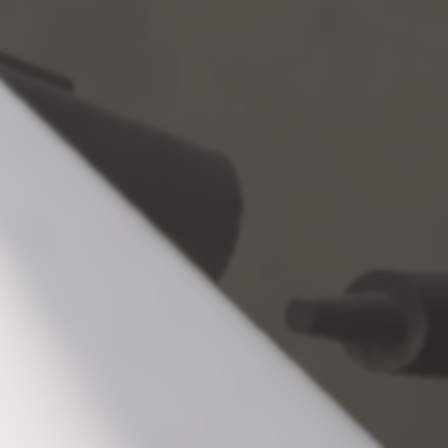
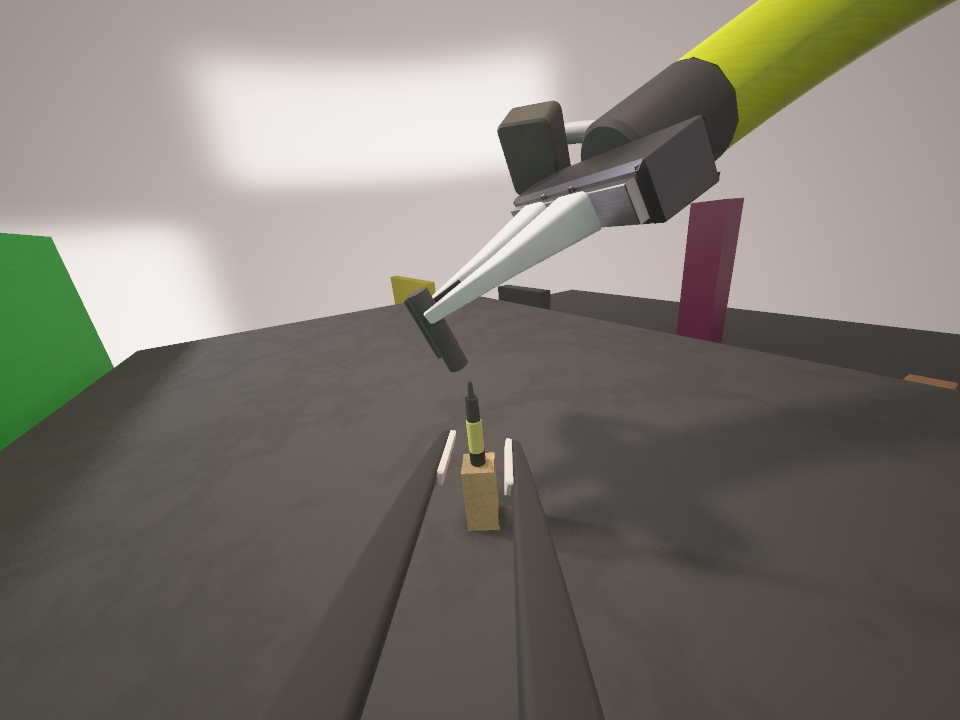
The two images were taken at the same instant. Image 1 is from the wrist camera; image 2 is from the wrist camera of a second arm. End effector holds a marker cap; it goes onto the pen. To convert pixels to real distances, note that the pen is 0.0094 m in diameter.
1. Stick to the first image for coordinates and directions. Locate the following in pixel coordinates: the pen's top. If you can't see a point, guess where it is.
[298, 315]
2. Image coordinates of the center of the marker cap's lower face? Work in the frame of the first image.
[187, 235]
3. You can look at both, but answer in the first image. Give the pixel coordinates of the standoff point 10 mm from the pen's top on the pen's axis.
[218, 310]
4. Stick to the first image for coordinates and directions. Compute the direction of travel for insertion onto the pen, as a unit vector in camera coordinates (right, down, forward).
[0.78, 0.11, 0.61]
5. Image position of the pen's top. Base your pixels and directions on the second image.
[469, 382]
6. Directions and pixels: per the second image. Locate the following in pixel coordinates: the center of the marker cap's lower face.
[459, 366]
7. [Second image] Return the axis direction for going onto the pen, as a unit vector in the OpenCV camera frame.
[0.09, 0.94, 0.34]
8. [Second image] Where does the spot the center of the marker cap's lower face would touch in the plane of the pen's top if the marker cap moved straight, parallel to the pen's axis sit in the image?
[460, 382]
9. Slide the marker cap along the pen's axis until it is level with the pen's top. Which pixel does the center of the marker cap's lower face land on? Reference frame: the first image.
[279, 244]
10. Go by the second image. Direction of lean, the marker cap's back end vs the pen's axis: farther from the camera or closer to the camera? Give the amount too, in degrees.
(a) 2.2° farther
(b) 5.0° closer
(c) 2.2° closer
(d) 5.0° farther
b
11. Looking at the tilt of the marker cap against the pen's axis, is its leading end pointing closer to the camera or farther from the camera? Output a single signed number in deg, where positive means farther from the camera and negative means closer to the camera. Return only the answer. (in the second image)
5.0
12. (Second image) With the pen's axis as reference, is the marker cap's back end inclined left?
yes
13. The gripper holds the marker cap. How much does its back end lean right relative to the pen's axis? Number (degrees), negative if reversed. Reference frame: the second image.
-21.3
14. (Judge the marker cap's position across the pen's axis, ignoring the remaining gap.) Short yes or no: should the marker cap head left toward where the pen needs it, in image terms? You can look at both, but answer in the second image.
No
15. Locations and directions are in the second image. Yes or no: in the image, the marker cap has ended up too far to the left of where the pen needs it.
Yes
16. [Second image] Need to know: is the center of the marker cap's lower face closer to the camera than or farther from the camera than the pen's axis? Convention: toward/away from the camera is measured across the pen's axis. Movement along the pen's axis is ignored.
farther
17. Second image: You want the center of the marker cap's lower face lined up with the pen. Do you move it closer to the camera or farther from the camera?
closer
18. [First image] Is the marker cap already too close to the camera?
No
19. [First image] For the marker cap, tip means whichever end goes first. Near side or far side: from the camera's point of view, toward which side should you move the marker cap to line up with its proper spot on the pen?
Near side
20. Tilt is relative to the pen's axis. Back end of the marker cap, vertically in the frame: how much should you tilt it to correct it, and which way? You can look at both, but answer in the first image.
13.0°, down
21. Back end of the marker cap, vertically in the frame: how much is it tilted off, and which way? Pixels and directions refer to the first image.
13.0°, up
